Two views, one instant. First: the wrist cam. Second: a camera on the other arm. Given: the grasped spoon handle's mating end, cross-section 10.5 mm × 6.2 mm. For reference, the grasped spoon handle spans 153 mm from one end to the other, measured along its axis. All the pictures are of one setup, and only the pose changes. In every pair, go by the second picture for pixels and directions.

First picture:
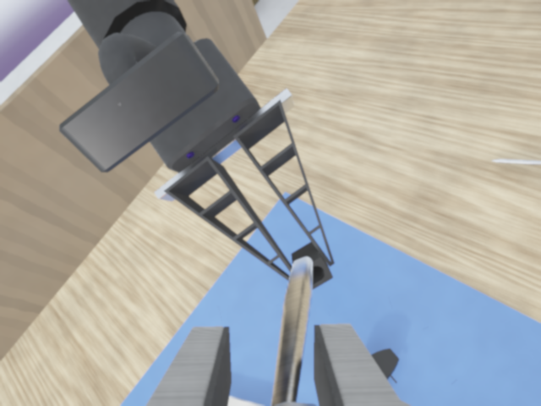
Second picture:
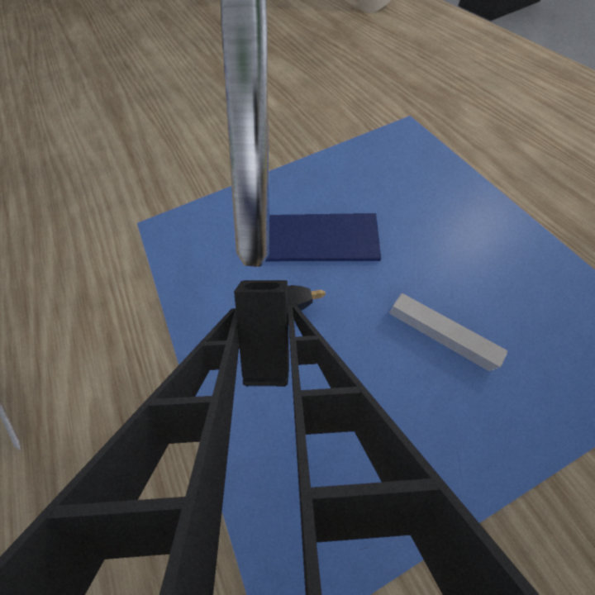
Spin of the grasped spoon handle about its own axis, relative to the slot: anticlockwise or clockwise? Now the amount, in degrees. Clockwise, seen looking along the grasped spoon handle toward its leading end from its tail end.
Clockwise, 9°

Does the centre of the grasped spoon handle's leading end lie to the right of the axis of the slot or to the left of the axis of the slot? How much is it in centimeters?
Left, 0.25 cm

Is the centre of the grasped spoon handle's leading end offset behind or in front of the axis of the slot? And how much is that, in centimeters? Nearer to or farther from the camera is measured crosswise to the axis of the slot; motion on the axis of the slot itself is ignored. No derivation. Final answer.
In front, 1.29 cm

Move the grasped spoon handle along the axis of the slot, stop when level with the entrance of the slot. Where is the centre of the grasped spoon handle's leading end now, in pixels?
(255, 298)

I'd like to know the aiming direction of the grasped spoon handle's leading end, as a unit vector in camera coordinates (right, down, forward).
[-0.03, 0.89, 0.46]

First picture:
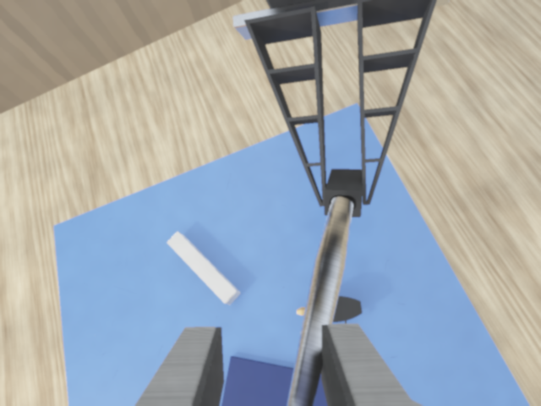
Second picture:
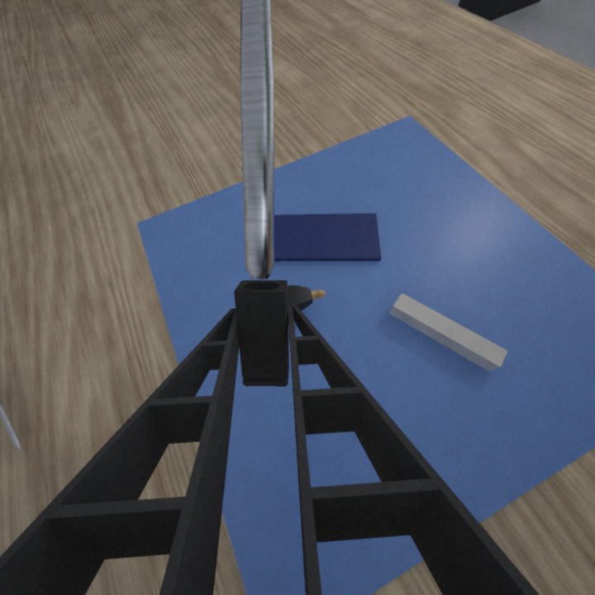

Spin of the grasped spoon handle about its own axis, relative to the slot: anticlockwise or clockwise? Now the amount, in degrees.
Clockwise, 15°

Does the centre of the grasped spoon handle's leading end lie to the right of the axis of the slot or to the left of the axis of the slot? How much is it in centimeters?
Left, 0.06 cm

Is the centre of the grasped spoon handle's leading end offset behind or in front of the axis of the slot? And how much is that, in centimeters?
In front, 0.31 cm

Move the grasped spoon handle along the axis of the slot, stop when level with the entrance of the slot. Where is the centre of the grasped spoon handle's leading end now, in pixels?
(260, 288)

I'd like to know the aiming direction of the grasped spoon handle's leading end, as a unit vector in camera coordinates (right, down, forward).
[-0.02, 0.95, 0.31]

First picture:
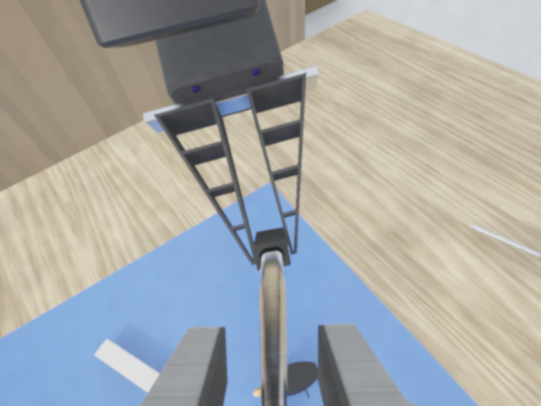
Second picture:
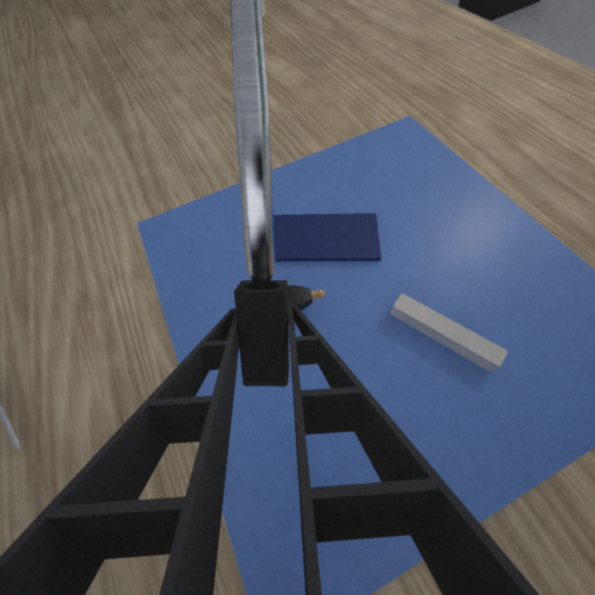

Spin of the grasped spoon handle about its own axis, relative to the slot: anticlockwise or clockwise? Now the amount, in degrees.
0°

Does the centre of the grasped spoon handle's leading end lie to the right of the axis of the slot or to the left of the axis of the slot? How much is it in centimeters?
Left, 0.01 cm

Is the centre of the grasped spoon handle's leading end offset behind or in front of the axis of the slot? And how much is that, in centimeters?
In front, 0.03 cm

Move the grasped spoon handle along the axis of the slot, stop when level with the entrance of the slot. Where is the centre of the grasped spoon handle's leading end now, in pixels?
(261, 286)

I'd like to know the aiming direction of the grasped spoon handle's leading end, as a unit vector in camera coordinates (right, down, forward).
[0.01, 0.93, 0.36]
